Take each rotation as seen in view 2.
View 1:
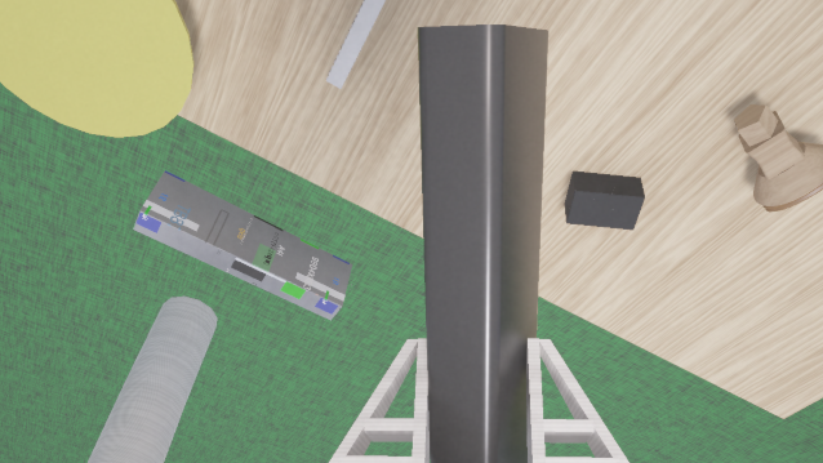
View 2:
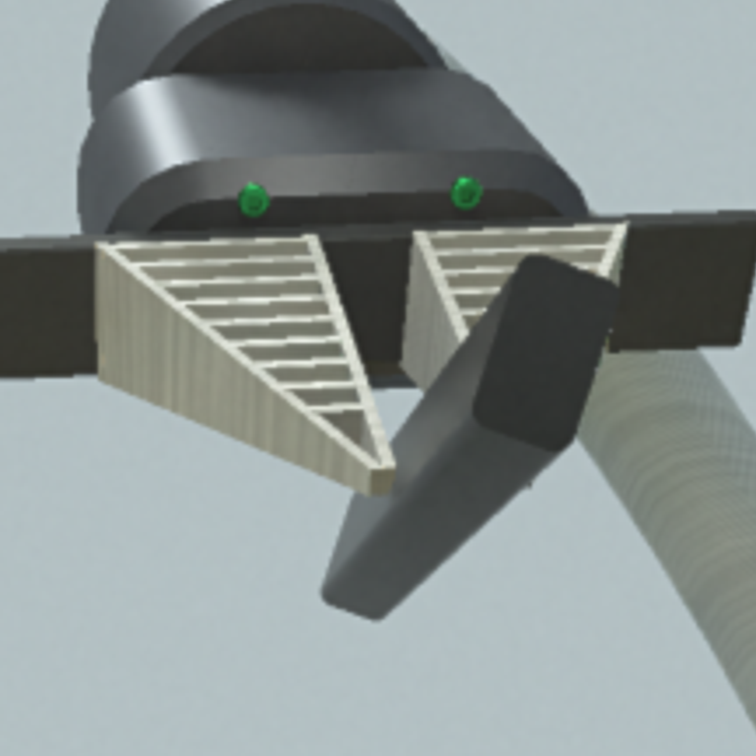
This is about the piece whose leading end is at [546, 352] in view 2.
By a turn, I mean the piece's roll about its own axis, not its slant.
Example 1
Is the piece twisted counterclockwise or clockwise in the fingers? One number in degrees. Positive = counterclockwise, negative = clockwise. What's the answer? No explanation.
-23.2
